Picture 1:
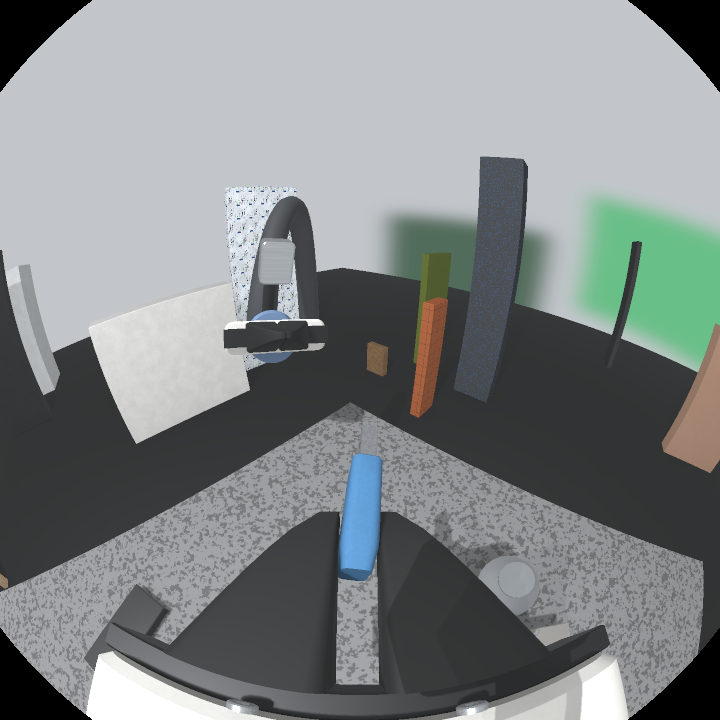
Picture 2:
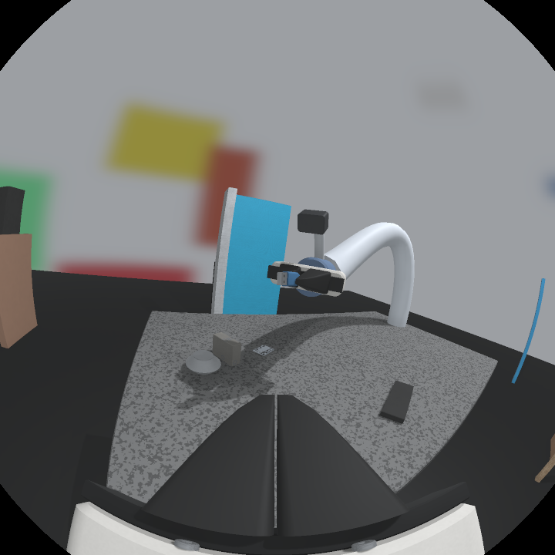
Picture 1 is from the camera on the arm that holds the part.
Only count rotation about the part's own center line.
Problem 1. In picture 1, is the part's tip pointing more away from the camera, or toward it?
away
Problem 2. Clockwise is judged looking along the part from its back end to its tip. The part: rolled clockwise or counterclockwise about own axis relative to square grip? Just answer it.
clockwise
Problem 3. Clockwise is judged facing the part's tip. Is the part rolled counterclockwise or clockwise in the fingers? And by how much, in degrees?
8.7° counterclockwise
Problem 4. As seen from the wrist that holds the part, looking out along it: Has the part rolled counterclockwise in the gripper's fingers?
no
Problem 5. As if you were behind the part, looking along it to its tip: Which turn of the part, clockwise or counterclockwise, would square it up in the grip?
counterclockwise
